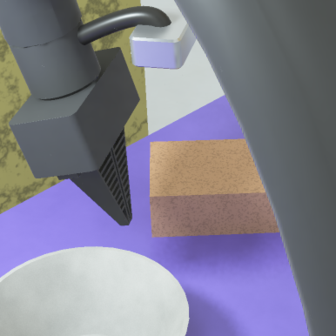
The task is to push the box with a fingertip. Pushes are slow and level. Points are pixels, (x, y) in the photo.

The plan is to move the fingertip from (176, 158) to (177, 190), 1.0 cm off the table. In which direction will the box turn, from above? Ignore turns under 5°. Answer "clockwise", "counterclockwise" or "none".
counterclockwise

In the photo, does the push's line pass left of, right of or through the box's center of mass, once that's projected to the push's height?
Left of it

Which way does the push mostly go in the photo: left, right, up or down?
down
